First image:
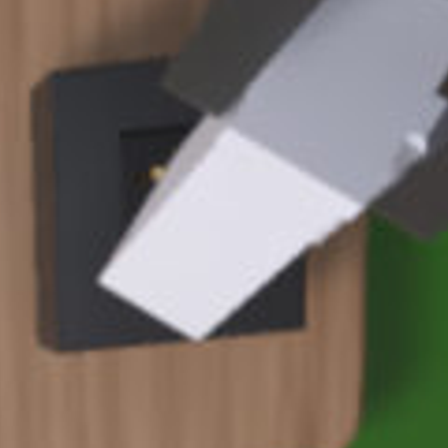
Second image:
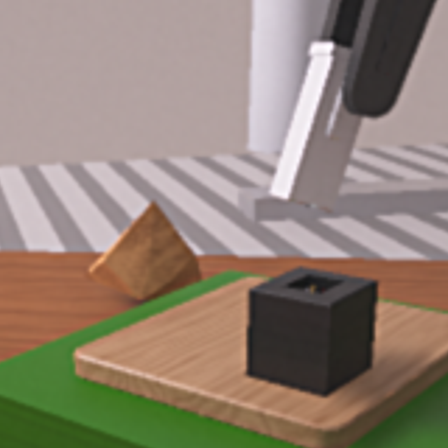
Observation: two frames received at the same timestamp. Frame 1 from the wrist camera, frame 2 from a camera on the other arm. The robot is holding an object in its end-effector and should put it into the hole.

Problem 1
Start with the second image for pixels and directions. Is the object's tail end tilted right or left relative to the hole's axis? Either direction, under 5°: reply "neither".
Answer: Right

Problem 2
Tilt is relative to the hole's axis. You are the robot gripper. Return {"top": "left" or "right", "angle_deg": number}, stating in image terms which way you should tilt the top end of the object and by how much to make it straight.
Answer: {"top": "left", "angle_deg": 15}

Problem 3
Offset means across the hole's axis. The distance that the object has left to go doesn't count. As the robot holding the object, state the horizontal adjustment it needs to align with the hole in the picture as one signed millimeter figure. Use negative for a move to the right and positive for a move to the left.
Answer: -3 mm

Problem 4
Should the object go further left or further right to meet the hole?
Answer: right

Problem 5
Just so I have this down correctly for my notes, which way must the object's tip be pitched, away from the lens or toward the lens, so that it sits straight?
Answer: Away

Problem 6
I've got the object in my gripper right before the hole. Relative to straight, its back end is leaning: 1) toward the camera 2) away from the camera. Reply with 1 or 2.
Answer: 2

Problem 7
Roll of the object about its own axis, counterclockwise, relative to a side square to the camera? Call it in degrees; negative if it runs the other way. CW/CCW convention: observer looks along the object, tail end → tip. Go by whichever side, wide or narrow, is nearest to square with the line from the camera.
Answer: +28

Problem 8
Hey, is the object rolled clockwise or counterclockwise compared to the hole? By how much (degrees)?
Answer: 36° clockwise

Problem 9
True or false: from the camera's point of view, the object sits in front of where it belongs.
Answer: True

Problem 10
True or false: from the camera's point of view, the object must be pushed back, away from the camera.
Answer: True
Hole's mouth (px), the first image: [179, 201]
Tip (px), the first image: [186, 247]
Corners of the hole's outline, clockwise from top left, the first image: [119, 131], [239, 117], [239, 270], [122, 282]
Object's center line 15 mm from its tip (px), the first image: [263, 167]
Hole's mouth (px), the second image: [314, 283]
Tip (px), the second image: [300, 203]
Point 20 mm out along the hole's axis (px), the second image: [319, 183]
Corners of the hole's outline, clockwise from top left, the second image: [281, 286], [308, 274], [345, 281], [320, 293]
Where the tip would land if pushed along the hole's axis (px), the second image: [296, 285]
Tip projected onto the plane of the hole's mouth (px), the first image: [151, 249]

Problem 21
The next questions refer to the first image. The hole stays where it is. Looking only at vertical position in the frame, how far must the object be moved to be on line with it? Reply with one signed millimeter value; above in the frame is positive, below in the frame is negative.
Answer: +3 mm

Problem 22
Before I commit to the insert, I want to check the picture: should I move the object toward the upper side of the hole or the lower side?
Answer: Move it toward the upper side in the picture.
